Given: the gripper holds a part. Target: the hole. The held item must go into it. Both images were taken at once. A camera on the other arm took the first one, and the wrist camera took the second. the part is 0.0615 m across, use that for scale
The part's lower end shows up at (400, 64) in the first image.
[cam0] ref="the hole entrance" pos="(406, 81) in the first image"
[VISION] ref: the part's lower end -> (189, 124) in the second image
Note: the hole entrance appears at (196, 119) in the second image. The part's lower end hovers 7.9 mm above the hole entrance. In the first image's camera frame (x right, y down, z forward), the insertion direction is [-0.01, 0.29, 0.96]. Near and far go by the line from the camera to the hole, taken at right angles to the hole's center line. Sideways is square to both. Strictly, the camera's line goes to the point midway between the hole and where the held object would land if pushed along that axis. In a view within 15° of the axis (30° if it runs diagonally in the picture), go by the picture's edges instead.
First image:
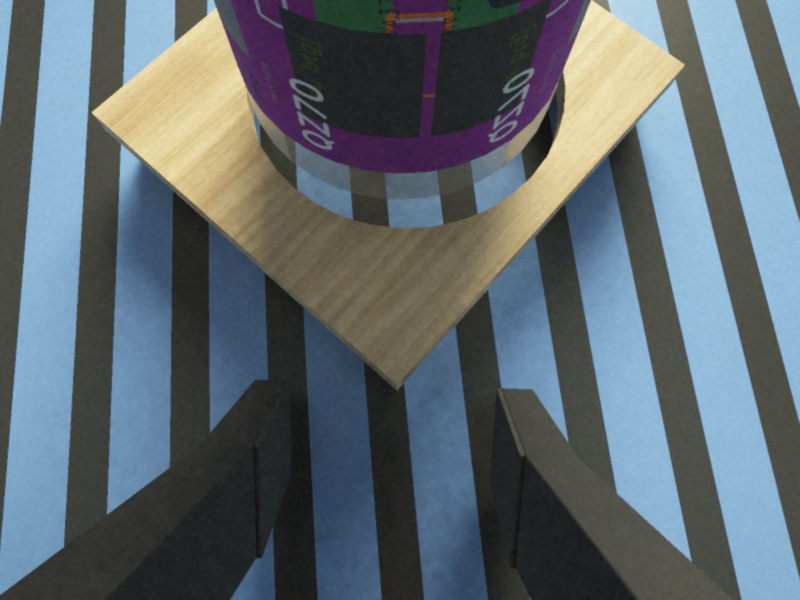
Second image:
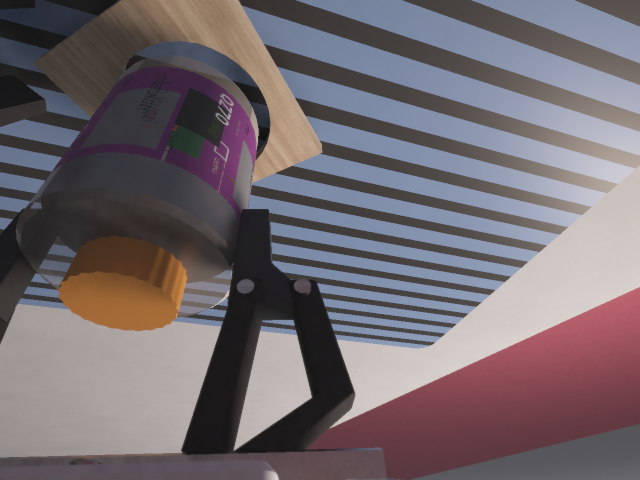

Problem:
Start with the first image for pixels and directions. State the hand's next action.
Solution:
It's lined up and straight, so slide it straight in.
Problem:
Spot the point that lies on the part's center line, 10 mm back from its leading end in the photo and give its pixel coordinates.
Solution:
(400, 30)
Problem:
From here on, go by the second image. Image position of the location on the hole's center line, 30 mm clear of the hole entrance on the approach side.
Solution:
(182, 157)
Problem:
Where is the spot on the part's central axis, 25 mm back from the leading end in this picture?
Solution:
(176, 158)
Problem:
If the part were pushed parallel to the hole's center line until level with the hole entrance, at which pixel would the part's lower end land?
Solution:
(192, 115)
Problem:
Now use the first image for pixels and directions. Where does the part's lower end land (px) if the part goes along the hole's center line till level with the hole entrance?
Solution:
(400, 88)
